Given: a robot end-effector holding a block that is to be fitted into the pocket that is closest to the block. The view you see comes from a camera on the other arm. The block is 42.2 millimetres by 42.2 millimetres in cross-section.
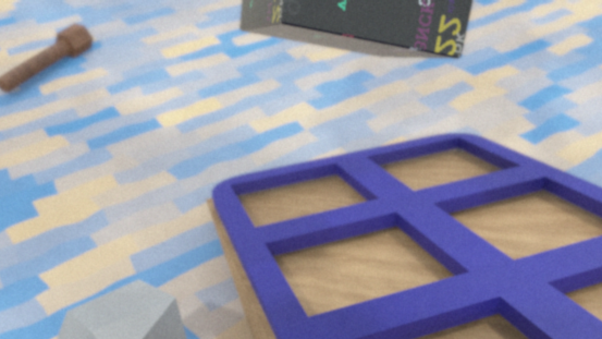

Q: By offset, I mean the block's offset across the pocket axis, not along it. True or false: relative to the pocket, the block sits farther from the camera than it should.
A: True
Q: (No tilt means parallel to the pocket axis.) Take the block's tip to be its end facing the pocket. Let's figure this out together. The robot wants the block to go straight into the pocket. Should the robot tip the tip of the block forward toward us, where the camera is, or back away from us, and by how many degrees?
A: Back away from us, 11 degrees.
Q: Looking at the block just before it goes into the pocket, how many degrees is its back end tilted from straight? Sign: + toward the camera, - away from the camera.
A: -11°
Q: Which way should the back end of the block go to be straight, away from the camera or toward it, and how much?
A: Toward the camera, 11 degrees.
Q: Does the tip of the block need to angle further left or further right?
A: Further right
